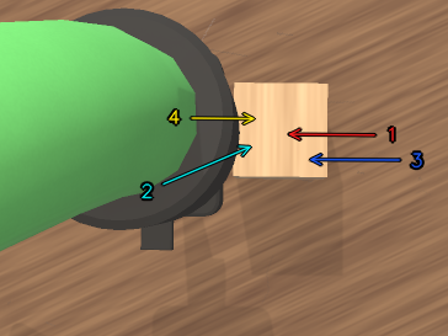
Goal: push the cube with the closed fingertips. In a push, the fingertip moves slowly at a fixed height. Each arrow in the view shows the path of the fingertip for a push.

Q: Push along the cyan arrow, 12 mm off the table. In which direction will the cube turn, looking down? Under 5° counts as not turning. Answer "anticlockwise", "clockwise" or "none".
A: none
